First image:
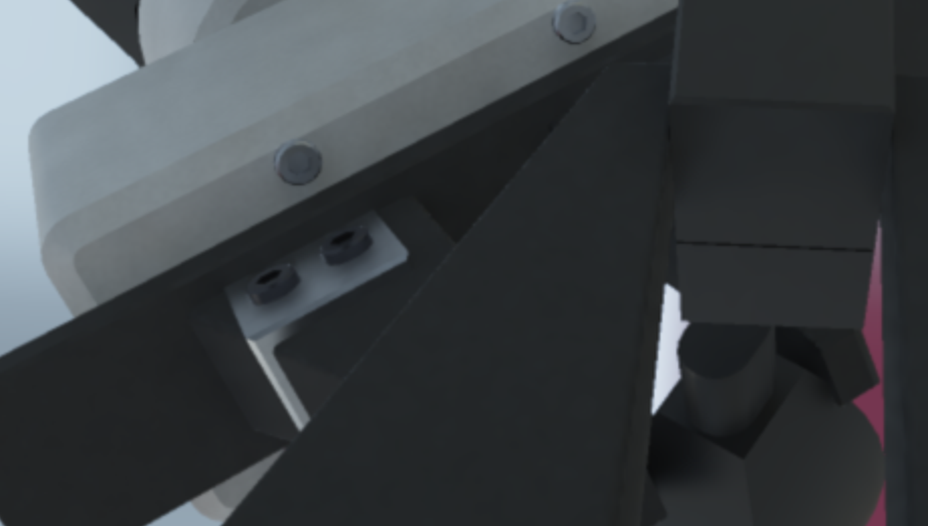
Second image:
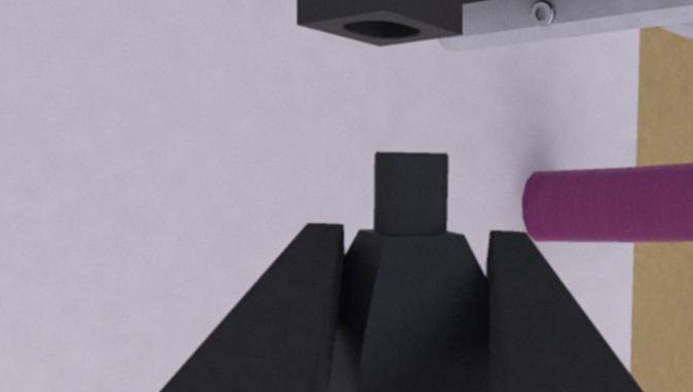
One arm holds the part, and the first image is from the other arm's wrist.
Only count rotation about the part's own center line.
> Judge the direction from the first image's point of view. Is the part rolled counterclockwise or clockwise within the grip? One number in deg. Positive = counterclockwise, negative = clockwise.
25
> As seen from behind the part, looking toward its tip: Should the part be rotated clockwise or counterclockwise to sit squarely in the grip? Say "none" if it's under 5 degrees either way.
counterclockwise
